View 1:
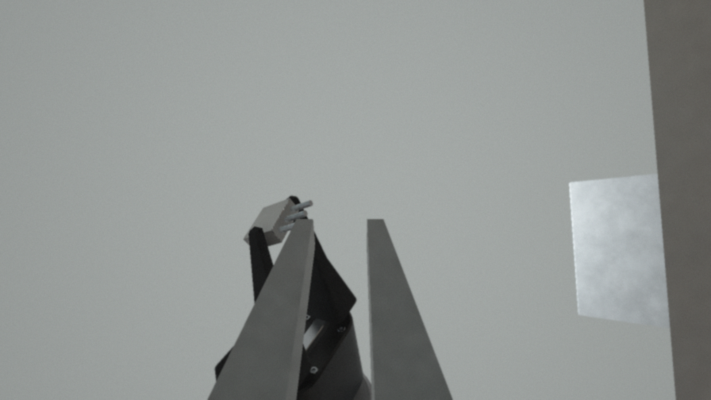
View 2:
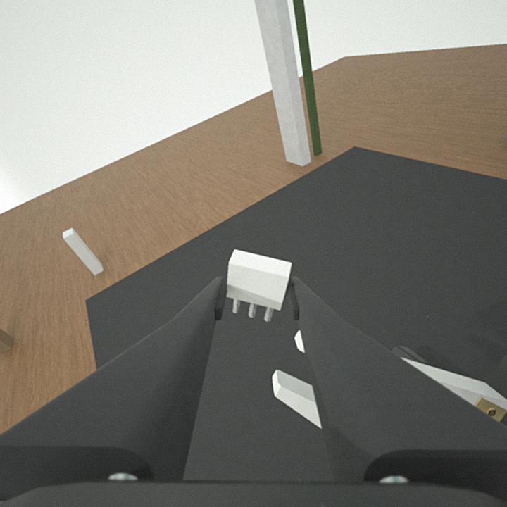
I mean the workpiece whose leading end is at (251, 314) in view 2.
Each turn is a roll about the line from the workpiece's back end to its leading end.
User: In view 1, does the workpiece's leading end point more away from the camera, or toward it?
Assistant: toward

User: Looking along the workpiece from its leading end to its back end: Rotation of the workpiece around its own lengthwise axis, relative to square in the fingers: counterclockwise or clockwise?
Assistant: counterclockwise

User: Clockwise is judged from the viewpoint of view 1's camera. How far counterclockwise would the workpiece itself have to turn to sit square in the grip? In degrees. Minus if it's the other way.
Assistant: -12
